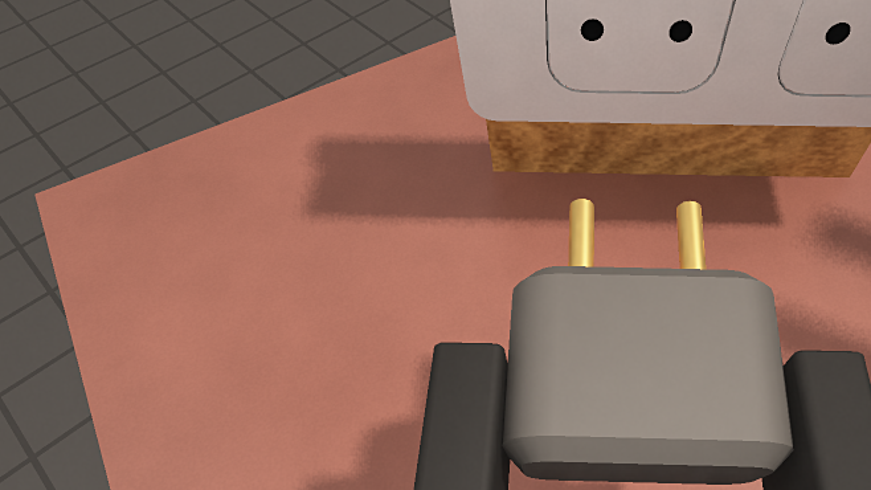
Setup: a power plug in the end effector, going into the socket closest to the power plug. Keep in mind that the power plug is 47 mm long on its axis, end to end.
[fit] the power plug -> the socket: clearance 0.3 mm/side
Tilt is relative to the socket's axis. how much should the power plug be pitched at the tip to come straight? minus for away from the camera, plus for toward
-7°

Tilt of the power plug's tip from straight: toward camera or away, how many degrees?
Toward, 7°

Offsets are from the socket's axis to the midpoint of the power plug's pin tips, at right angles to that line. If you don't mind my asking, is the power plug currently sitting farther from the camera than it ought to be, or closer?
farther

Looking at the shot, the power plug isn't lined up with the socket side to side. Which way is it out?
Left

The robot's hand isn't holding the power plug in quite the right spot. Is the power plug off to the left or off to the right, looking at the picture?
It's off to the left.
